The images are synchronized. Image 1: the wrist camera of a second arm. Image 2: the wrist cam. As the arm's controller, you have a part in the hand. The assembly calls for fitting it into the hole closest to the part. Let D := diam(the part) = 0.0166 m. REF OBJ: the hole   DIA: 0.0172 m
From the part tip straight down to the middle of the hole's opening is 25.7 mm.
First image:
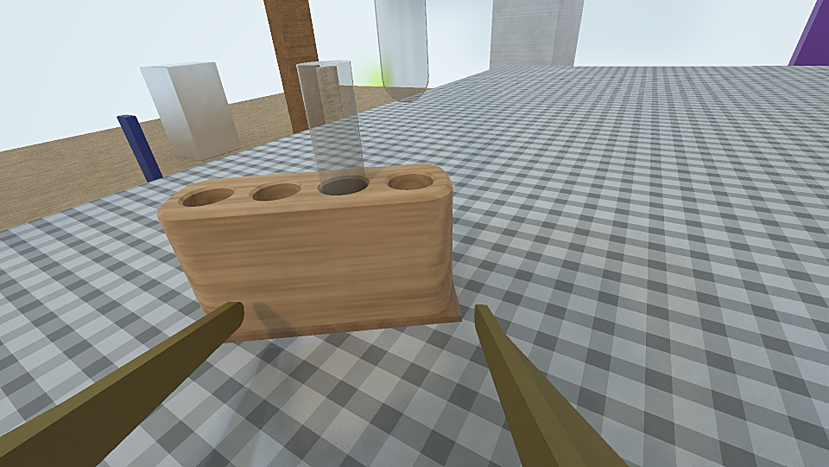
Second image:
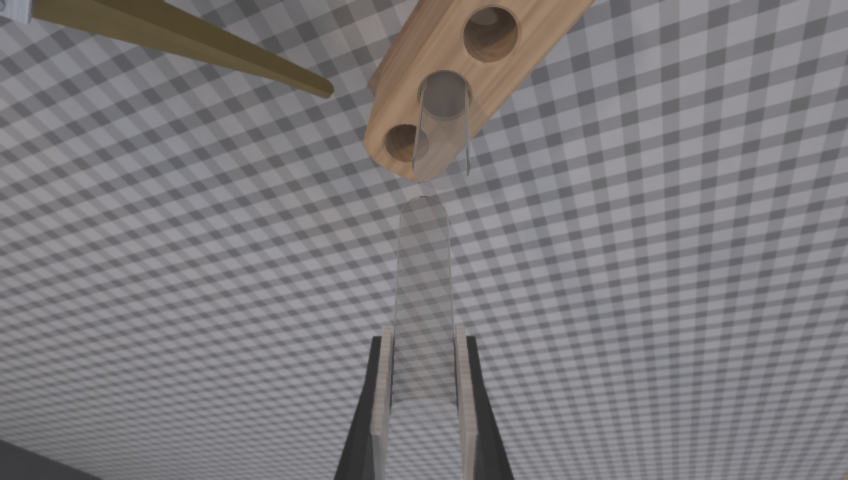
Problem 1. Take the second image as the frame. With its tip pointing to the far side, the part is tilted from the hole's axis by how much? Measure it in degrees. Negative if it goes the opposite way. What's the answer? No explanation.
-1

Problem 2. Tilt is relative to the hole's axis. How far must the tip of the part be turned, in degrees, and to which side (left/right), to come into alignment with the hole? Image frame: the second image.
3 degrees, right

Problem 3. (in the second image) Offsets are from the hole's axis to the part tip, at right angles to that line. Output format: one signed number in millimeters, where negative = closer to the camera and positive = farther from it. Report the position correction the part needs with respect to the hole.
-5.7

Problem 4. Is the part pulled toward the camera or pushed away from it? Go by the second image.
pushed

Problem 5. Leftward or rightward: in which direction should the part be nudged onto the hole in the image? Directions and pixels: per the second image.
Leftward

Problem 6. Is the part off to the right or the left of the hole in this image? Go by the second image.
The right

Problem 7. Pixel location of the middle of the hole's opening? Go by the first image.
(410, 179)

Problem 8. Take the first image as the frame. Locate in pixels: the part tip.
(407, 102)

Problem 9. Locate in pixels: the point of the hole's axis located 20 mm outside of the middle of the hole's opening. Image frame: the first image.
(406, 124)

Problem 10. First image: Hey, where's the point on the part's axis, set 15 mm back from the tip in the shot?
(403, 55)

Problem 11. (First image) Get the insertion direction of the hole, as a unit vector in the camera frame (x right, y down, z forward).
[0.05, 0.86, 0.51]

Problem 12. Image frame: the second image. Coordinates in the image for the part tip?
(423, 203)

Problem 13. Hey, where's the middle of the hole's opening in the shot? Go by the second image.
(406, 145)

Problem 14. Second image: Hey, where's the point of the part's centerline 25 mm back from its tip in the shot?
(423, 258)

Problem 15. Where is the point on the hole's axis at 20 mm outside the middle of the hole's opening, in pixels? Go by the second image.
(401, 178)

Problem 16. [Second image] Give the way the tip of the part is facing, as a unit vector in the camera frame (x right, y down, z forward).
[0.00, -0.73, 0.68]

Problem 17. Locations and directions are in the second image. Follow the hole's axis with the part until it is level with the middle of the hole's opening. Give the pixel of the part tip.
(427, 160)

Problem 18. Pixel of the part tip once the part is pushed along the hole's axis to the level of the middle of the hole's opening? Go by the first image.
(411, 169)
